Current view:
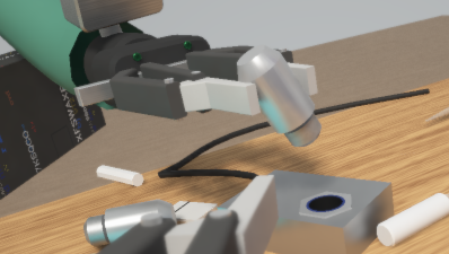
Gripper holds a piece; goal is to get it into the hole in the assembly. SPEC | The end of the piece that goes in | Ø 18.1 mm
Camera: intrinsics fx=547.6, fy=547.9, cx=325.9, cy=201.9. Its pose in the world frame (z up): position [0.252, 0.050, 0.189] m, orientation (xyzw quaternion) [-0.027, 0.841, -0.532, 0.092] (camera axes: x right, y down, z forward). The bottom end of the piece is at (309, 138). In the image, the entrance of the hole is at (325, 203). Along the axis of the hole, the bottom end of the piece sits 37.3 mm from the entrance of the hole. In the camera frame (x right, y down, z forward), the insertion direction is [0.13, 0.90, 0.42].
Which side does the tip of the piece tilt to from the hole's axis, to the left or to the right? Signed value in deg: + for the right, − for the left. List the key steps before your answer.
Tip at (309, 138)
50 mm back along its center line: (252, 57)
If it were straight, that would be at (294, 37)
The difference has a component of 43.4 px to the left
At about 2.14 px/mm, that's 43.4 / 2.14 = 20.3 mm
Its upper end leans asin(20.3 / 50) = 24° that way, so its tip points to the right
Final answer: 24
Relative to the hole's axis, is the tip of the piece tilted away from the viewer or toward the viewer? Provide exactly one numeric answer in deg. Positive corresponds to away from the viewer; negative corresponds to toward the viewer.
11
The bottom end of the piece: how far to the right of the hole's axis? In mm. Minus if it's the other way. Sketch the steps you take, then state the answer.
Tip at (309, 138), hole at (325, 203)
Gap along the axis ≈ 37.3 mm
Pushed straight in, it lands at (318, 204)
Its miss has a component of 6.8 px to the left
Scale that way ≈ 1.86 px/mm
Offset = 6.8 / 1.86 = 3.7 mm
Final answer: -3.7
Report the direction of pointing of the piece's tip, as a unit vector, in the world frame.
[-0.36, -0.25, -0.90]
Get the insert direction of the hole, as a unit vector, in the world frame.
[0.00, 0.00, -1.00]
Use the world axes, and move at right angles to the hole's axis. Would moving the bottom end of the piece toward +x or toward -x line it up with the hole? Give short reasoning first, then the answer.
Move to the right ≈ 3.7 mm, along [-0.98, -0.21, 0.00]
Move away from the viewer ≈ -0.3 mm, along [0.21, -0.98, 0.00]
x: 3.7 × -0.98 + -0.3 × 0.21 = -3.7 mm
Final answer: -x
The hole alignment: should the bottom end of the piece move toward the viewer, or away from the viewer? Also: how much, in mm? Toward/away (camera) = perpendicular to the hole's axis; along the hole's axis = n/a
Toward, 0.3 mm
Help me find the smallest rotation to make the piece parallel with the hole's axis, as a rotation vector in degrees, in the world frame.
[15, -21, 0]
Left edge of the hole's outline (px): (308, 205)
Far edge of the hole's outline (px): (324, 196)
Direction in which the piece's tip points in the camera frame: [0.50, 0.68, 0.53]
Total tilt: 26°
